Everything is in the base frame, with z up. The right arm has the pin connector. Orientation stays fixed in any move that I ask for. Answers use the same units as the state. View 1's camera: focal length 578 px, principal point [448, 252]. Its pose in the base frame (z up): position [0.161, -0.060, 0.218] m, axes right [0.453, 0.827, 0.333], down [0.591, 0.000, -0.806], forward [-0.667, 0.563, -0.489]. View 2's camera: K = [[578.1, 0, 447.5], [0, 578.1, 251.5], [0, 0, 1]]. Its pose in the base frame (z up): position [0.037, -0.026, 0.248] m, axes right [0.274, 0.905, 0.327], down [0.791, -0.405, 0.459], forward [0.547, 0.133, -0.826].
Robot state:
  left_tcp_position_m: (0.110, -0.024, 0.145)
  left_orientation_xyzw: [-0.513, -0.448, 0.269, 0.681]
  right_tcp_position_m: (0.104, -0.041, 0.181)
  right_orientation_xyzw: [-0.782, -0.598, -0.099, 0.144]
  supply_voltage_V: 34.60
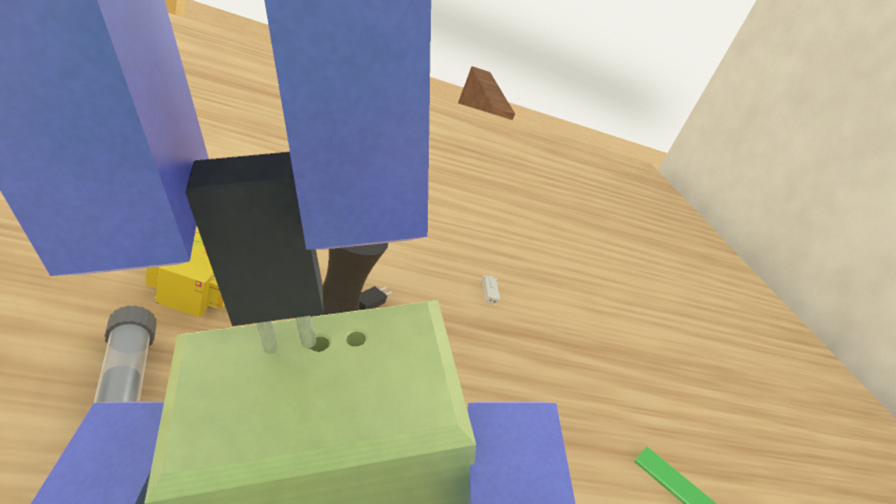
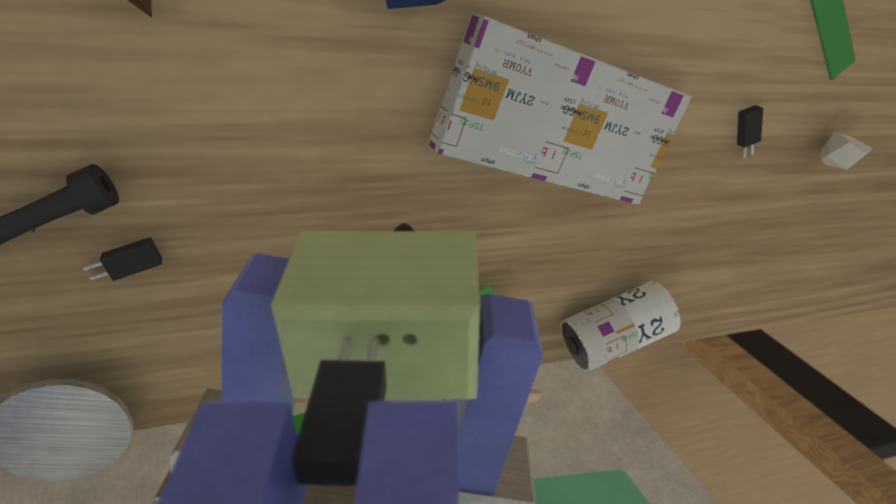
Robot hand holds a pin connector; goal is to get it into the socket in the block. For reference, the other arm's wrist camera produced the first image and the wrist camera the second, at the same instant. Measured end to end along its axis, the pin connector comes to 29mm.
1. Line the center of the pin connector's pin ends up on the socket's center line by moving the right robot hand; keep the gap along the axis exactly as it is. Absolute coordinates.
(0.106, -0.035, 0.183)

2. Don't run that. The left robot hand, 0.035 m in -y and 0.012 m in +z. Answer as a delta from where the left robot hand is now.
(0.000, -0.035, 0.012)
